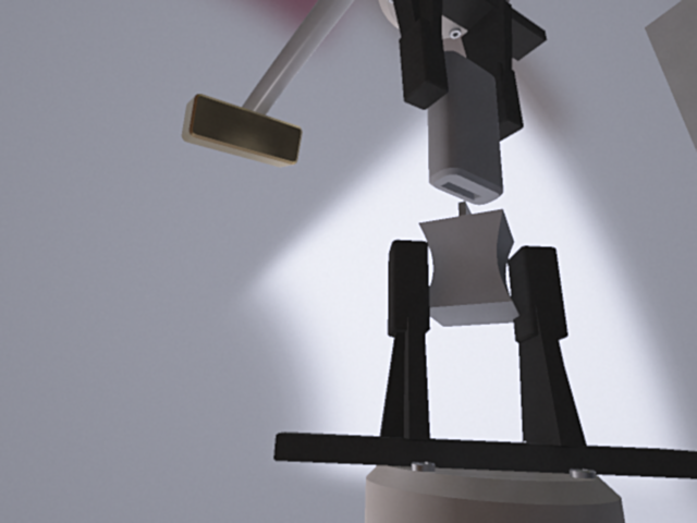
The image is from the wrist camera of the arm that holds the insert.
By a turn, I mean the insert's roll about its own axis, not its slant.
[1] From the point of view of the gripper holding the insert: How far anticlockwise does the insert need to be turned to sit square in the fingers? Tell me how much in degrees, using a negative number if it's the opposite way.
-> -28

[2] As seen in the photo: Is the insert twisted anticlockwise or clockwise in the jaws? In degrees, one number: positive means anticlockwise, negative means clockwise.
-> 28
